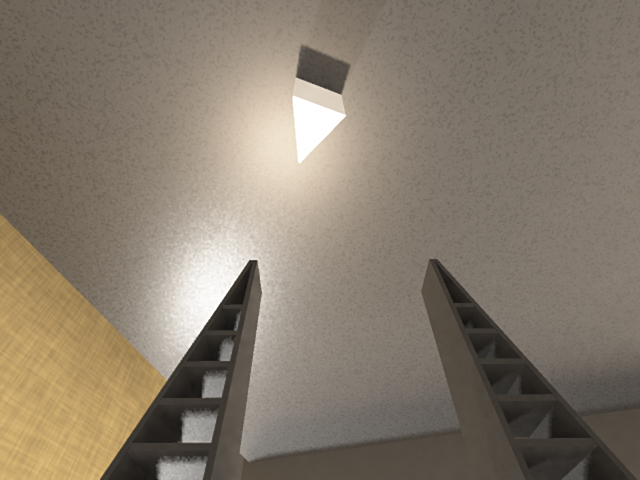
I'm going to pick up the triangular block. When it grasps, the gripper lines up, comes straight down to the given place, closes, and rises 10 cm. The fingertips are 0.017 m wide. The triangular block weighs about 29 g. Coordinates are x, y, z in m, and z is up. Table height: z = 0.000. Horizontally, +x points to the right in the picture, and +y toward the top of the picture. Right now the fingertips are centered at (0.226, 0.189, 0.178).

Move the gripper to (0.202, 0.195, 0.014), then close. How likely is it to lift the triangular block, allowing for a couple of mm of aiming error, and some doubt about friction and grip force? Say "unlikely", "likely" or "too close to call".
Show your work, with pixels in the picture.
Open fingertips: (252, 112) and (337, 112)
Their height above the table: 0.014 m
Way in: a finger hits the triangular block at (344, 116).
Answer: unlikely
